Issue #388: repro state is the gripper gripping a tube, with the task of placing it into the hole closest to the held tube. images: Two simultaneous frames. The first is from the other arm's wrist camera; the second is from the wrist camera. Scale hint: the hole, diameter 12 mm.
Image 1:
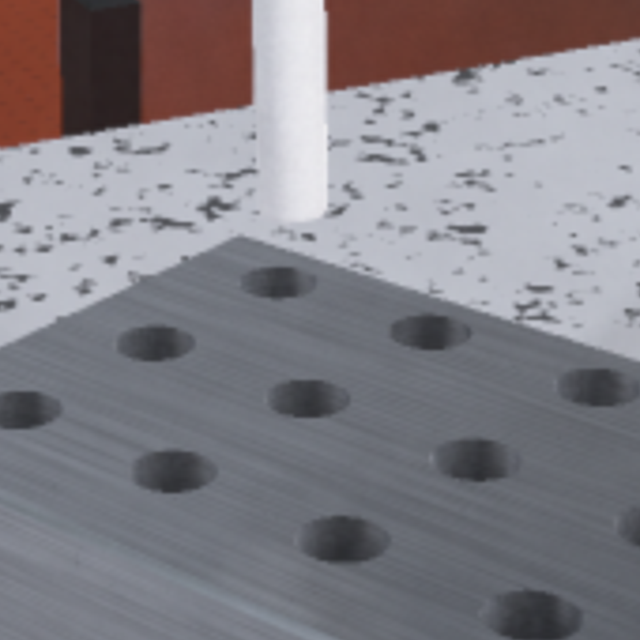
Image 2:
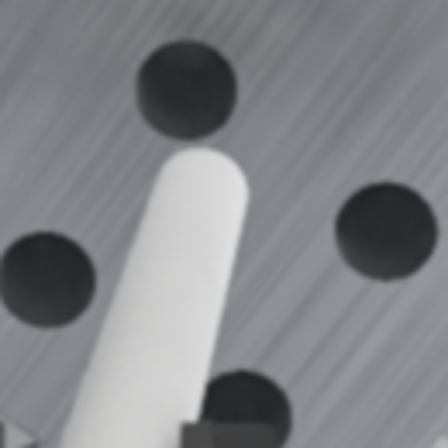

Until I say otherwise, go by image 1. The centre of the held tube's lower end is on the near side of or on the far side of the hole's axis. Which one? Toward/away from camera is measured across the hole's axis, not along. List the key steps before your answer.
Image 1: leading end at (293, 213), hole at (306, 398)
Image 2: leading end at (202, 188), hole at (186, 90)
Let g be the gap along the axis, d the offset away from image 1's camera, and s the offset to the right in image 1
s ≈ -2.8 mm
In image 1 it looks 24.0 mm out along the axis: 0.9 g + 0.44 d = 24.0
In image 2 it looks 2.4 mm across the axis (right is positive): -0.99 d - 0.12 s = 2.4
Solving: g = 27.7 mm, d = -2.1 mm
Answer: Near side
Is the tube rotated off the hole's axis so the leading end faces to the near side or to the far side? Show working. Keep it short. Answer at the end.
If it were straight, the tube would be seen about 68° from end-on
It's seen about 74° from end-on
Its back end leans 74 - 68 = 6° to the far side, so its leading end points to the near side
Answer: Near side
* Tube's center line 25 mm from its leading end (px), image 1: (288, 19)
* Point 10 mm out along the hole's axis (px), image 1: (309, 331)
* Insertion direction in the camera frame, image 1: [0.05, 0.81, 0.58]
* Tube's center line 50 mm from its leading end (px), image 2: (128, 437)
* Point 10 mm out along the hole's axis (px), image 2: (184, 114)
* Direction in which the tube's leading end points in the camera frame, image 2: [0.17, -0.20, 0.97]
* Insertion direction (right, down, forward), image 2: [0.07, -0.14, 0.99]
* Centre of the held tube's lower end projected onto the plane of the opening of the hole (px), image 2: (205, 113)
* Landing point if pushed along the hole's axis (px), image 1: (286, 404)
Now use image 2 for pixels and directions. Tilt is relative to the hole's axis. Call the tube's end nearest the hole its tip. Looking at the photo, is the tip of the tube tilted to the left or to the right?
To the right.
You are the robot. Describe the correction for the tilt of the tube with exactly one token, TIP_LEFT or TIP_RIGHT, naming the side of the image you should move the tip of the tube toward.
TIP_LEFT
